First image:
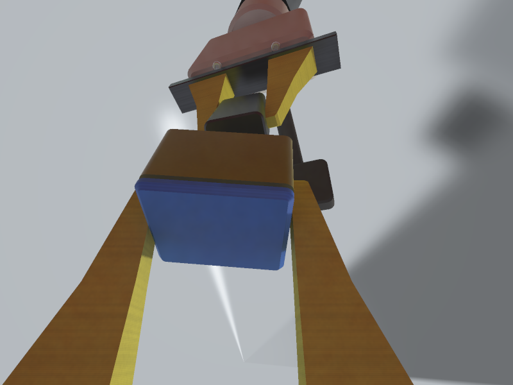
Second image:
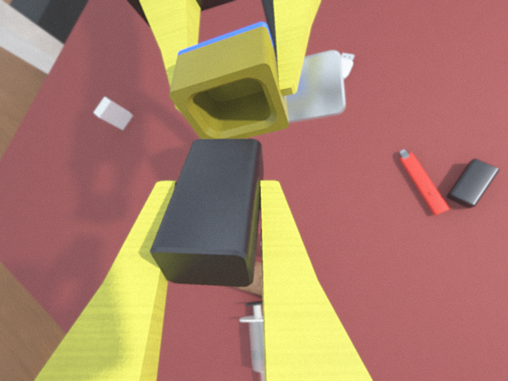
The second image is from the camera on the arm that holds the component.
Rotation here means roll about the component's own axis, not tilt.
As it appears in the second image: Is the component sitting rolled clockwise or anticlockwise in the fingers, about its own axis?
Anticlockwise

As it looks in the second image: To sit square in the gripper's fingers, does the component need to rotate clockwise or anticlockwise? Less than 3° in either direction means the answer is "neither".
Clockwise

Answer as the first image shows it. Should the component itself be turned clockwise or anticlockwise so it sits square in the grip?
Anticlockwise

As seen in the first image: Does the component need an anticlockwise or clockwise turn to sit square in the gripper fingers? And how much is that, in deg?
Anticlockwise, 5°
